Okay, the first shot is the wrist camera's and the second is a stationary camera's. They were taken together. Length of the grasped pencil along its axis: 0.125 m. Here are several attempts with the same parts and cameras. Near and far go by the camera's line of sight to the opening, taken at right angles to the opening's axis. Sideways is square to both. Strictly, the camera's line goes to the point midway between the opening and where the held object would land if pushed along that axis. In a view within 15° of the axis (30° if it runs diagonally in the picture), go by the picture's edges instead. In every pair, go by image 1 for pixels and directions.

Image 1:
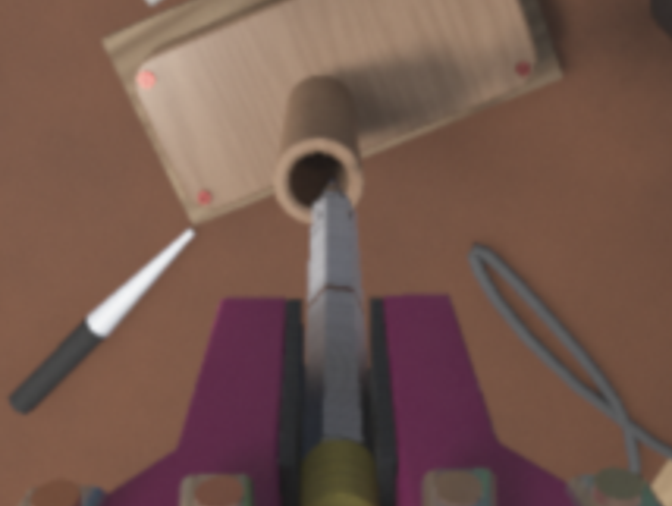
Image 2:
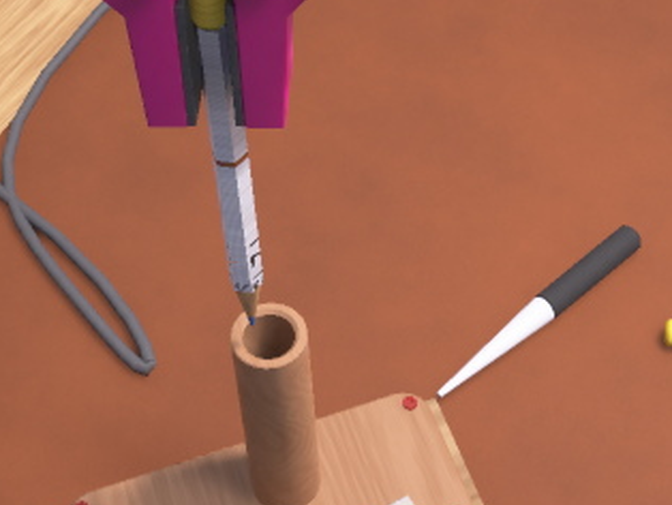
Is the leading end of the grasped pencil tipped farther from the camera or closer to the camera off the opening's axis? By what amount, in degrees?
0 degrees
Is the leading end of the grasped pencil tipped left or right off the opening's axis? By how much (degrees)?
0 degrees
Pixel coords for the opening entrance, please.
[318, 182]
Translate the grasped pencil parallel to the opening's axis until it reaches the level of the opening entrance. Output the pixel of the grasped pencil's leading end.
[333, 171]

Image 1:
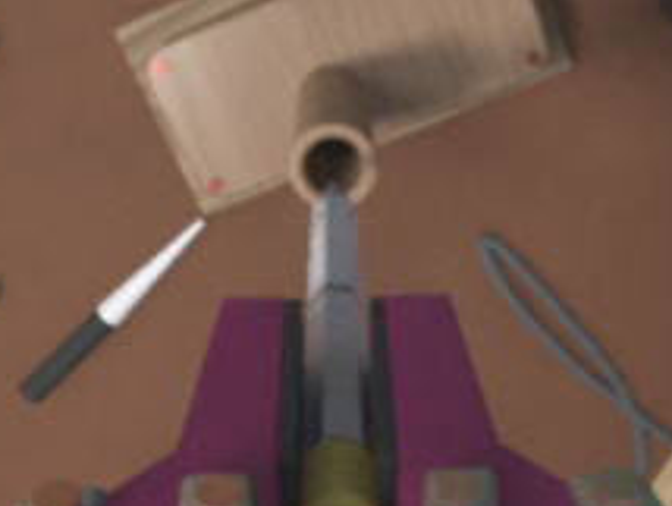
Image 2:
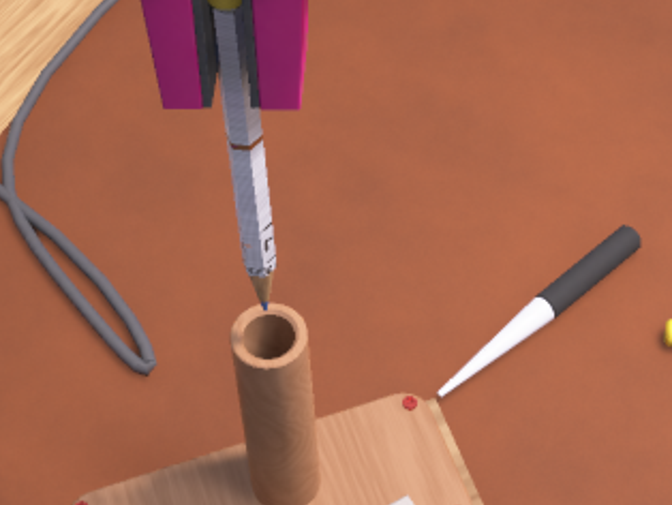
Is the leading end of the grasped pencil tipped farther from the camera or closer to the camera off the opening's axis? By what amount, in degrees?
0 degrees
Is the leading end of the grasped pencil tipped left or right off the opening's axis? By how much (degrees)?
0 degrees
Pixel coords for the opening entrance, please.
[333, 167]
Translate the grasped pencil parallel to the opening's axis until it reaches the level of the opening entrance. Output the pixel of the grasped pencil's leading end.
[333, 167]

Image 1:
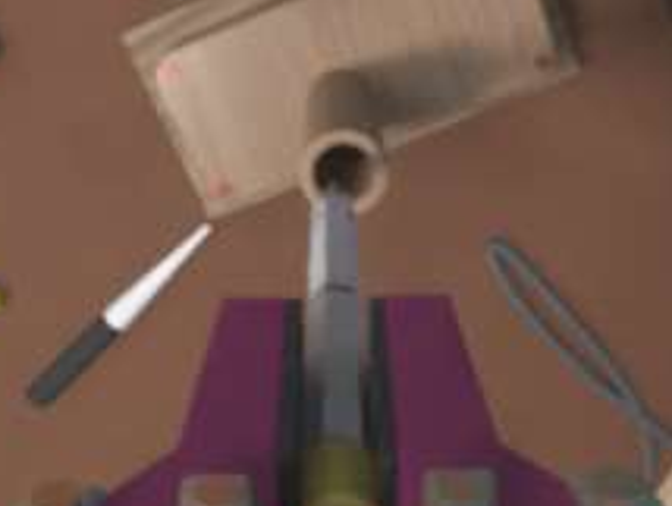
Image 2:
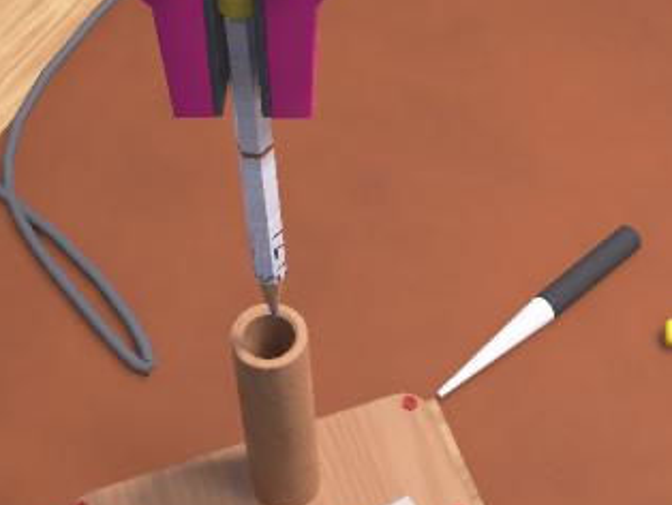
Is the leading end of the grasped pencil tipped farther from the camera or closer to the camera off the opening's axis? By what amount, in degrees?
0 degrees
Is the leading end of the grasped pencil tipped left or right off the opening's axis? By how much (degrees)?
0 degrees
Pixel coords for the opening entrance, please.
[344, 174]
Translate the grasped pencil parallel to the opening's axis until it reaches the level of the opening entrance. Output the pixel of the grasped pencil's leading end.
[333, 169]

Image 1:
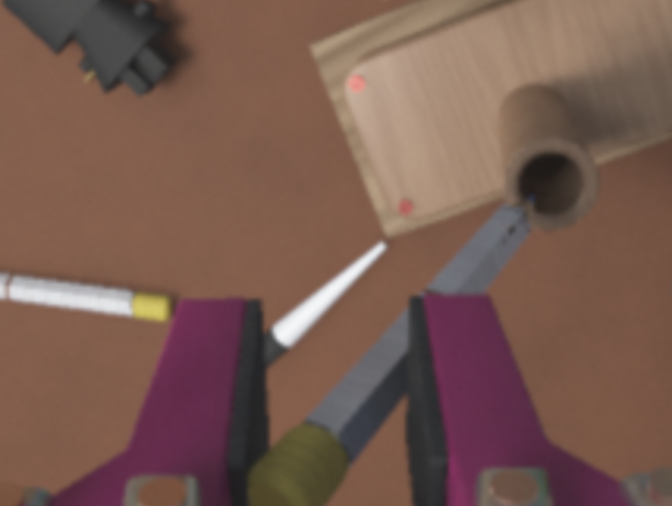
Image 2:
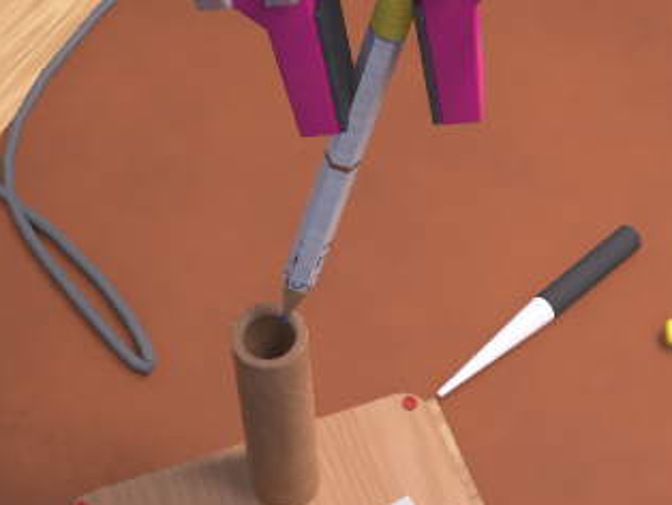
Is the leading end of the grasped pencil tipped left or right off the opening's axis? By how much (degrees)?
right, 15 degrees
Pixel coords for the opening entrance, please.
[550, 185]
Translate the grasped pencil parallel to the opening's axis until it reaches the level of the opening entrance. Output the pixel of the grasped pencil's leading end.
[531, 196]

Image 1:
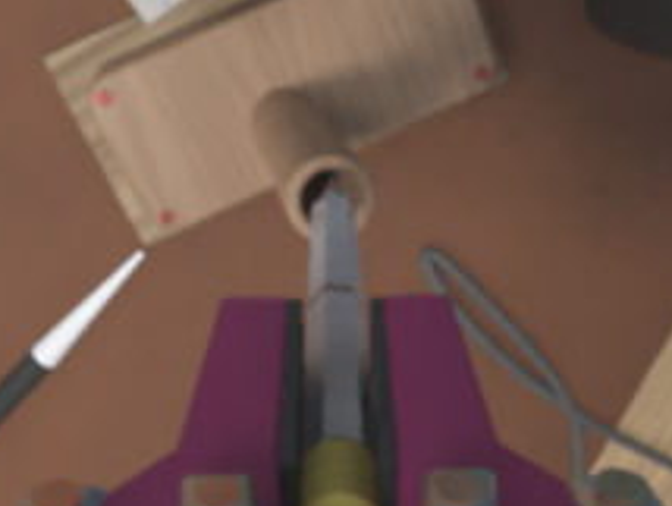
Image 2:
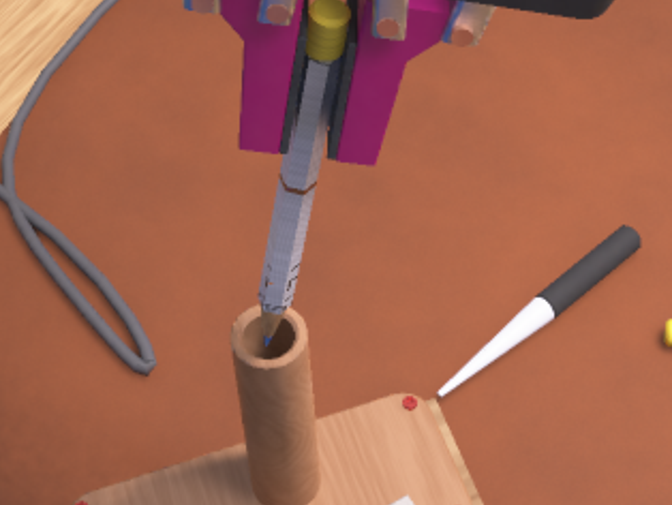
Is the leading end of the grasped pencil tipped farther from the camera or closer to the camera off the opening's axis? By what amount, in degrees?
farther, 5 degrees
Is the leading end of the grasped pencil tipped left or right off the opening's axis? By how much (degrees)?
right, 9 degrees
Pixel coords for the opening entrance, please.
[331, 199]
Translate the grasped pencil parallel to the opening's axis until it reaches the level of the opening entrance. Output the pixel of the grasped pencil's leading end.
[330, 177]
